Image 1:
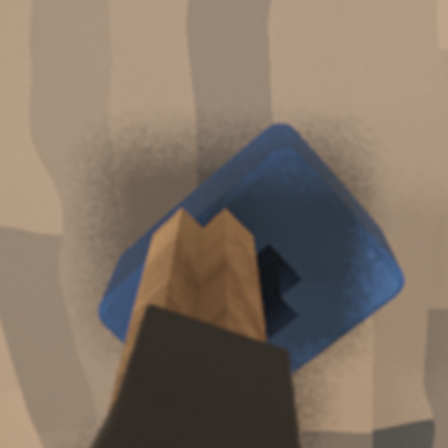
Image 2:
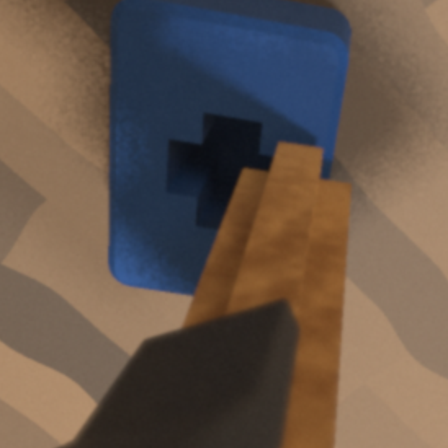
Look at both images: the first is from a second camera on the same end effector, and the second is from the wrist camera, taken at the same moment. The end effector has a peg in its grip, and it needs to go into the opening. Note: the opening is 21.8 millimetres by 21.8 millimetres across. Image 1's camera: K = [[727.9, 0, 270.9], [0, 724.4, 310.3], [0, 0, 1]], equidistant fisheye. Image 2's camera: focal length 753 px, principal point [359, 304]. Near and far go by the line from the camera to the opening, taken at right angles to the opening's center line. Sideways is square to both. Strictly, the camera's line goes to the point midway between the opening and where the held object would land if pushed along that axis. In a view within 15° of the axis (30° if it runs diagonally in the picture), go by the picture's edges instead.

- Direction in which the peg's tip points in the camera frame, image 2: [0.02, -0.53, 0.85]
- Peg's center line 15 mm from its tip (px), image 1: [200, 284]
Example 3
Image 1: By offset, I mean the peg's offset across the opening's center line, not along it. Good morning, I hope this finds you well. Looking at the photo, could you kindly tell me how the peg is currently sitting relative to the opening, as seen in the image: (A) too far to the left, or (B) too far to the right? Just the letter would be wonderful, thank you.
A
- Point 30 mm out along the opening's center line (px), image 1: [244, 371]
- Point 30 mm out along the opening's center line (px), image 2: [194, 247]
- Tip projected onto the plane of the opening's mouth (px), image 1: [203, 249]
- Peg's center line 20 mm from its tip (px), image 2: [284, 247]
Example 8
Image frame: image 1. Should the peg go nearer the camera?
No
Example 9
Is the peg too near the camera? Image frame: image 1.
Yes
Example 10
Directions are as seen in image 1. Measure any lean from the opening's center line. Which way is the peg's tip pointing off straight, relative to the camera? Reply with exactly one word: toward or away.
away
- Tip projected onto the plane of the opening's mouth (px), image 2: [296, 190]
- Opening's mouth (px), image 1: [244, 294]
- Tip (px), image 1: [202, 255]
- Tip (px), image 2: [295, 195]
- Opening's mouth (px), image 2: [227, 176]
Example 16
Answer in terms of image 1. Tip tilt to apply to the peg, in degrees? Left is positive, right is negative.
-2°
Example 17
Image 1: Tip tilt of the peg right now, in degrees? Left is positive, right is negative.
+2°
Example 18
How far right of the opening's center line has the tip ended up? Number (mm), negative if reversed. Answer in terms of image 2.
12.5
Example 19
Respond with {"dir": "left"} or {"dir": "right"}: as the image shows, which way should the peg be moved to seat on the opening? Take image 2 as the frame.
{"dir": "left"}
